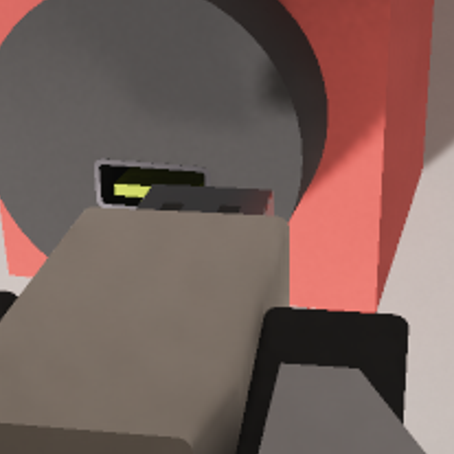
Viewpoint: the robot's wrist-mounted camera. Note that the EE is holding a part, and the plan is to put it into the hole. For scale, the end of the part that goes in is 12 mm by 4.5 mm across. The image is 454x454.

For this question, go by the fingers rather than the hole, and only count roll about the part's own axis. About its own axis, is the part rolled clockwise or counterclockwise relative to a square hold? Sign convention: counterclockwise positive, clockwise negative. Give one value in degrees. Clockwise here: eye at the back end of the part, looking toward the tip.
0

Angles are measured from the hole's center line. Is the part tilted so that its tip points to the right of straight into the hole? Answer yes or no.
no

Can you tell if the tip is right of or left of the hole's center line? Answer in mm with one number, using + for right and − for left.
+10.4

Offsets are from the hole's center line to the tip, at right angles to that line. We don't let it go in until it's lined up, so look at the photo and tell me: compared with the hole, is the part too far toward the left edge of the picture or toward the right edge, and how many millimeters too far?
Toward the right edge, 10.4 mm

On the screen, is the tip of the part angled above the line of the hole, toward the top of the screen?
No

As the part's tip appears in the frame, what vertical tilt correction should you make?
Tip tilted up

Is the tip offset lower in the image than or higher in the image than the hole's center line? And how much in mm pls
2.8 mm higher

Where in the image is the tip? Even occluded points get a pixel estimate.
(212, 207)

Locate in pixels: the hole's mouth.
(152, 188)

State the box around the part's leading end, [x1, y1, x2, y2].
[151, 183, 274, 232]

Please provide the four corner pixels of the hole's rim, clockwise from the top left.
(98, 163), (205, 172), (206, 212), (102, 203)

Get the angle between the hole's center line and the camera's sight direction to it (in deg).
31

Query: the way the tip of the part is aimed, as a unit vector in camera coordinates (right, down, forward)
[0.03, -0.51, 0.86]

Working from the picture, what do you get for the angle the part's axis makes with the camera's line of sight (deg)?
25

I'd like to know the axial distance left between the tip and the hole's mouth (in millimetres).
10.6

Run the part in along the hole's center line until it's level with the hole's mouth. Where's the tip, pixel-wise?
(242, 166)
